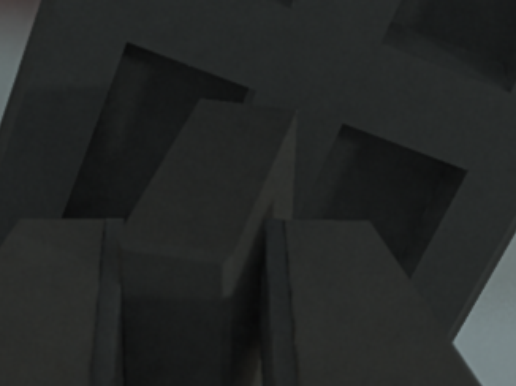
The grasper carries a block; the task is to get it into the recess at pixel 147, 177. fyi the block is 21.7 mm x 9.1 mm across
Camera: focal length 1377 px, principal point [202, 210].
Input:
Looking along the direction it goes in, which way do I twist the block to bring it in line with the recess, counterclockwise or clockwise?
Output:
Twist it 19.7° clockwise.

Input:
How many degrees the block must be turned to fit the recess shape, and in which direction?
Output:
19.7° clockwise

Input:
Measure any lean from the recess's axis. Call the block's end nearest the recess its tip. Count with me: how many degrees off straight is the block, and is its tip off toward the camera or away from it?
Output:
2.3 degrees, toward the camera.

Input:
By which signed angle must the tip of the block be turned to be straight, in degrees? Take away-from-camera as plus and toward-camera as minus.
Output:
+2.3°

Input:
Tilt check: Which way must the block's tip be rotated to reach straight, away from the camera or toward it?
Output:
The tip must be rotated 2.3° away from the camera.

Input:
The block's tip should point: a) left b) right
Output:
a

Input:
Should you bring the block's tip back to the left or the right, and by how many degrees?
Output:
The left, 9.1°

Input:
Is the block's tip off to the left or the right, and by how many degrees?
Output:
The right, 9.1°

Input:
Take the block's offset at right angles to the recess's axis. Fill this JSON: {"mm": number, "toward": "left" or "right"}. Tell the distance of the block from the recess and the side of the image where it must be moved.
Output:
{"mm": 10.0, "toward": "left"}

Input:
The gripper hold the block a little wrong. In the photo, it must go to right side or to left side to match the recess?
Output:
Left side
